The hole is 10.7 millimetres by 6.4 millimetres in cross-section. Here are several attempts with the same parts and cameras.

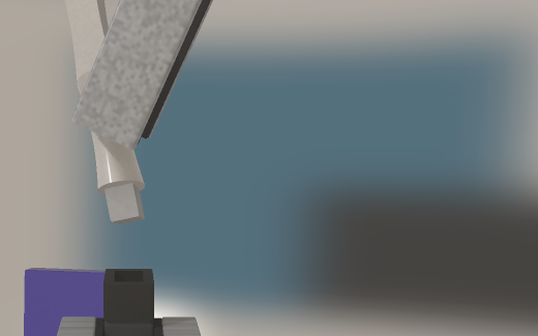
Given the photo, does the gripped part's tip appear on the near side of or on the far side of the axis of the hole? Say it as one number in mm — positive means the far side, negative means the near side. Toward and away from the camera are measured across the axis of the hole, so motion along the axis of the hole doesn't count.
0.0
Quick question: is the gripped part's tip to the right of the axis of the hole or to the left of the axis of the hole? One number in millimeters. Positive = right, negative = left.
-0.1

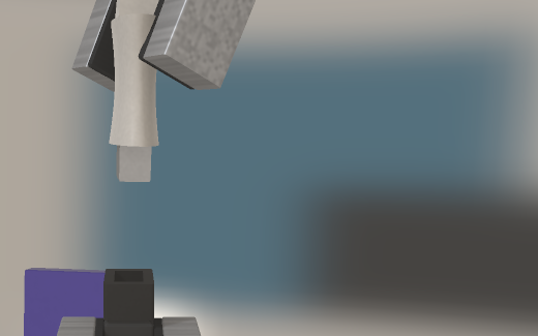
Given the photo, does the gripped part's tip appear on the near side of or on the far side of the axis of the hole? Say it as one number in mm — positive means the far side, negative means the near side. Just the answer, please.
-8.3
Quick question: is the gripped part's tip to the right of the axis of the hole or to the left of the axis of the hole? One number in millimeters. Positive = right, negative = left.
0.8

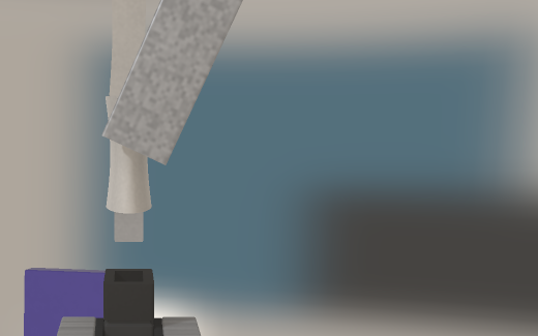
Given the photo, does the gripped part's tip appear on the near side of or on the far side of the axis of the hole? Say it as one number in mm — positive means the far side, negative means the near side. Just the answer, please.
0.0
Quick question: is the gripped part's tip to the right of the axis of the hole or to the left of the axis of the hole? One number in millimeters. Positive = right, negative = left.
0.0

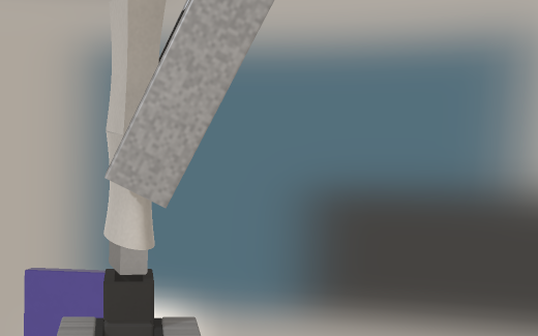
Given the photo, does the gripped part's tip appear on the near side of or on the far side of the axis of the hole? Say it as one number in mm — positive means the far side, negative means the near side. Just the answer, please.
1.5
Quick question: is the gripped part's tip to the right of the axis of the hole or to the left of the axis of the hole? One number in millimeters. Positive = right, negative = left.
-0.3

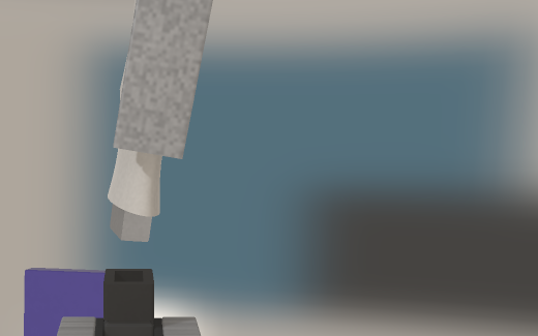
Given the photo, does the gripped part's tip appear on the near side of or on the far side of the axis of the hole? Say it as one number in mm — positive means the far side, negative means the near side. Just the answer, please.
0.0
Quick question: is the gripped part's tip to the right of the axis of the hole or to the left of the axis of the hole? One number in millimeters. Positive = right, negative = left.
-0.1

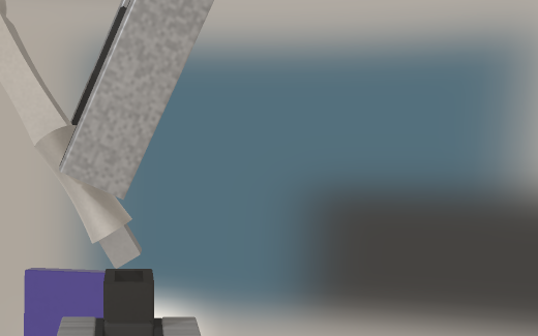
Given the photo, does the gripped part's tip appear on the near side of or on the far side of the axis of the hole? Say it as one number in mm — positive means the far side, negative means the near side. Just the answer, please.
-3.7
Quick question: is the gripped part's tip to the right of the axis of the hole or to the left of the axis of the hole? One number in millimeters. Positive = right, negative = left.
0.1

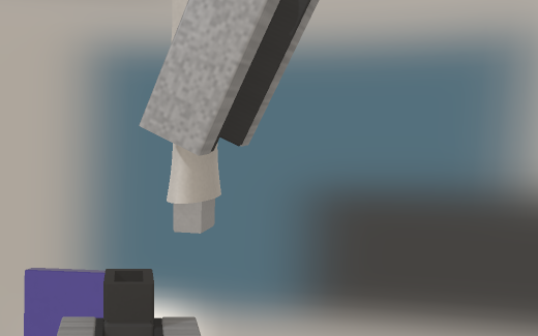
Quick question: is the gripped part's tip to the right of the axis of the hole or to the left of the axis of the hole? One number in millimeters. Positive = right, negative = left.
14.2

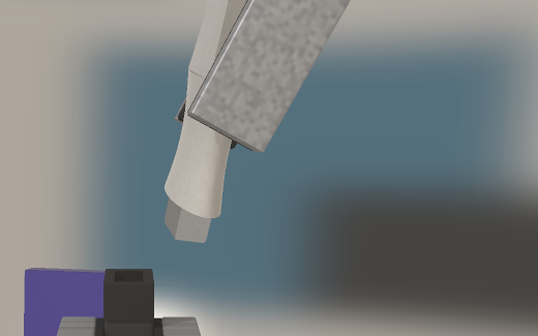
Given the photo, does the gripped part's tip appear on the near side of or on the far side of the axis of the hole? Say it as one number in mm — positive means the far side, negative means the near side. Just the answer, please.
-14.1
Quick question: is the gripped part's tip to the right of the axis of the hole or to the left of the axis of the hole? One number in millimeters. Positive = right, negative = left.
11.3
